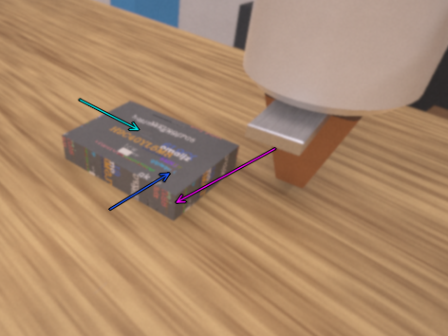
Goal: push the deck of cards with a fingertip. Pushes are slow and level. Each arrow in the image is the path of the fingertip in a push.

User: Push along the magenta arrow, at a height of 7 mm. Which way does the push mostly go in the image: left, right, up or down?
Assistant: left

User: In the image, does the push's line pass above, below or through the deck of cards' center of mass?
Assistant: Below it

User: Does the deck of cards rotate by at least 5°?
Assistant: Yes
